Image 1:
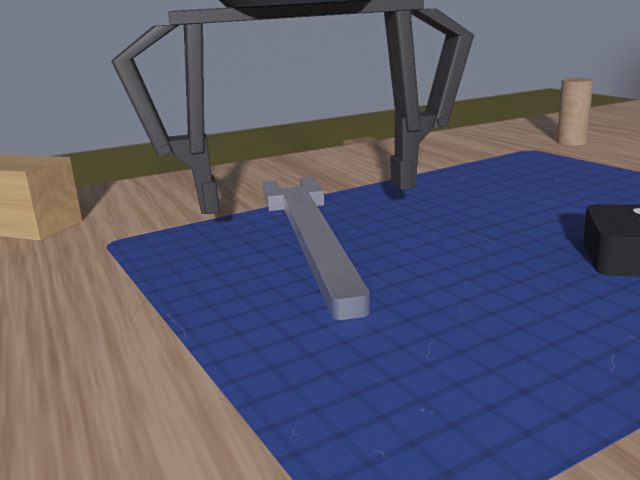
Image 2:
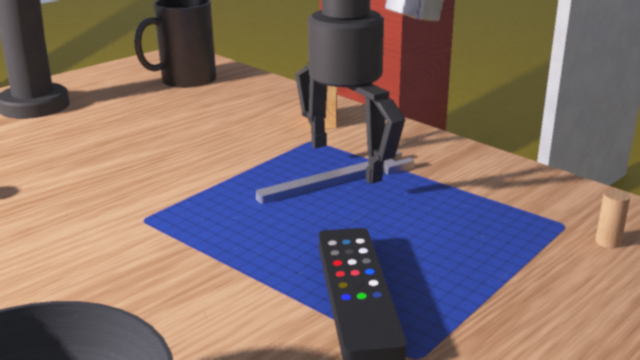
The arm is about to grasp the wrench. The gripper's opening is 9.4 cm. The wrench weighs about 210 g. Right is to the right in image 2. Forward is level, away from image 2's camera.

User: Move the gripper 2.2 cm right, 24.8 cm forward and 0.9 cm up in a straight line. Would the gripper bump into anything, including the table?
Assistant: Yes.
